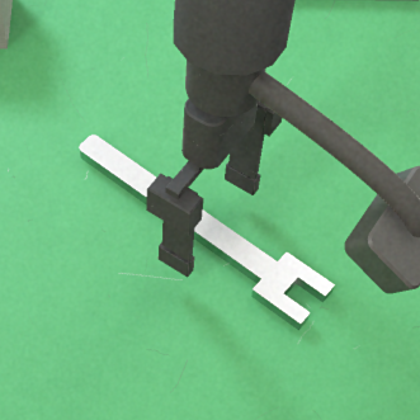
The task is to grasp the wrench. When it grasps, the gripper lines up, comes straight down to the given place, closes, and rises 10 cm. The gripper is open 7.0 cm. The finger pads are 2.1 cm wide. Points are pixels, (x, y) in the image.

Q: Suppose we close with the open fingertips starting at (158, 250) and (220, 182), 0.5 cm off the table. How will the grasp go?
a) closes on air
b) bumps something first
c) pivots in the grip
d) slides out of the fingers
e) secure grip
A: e
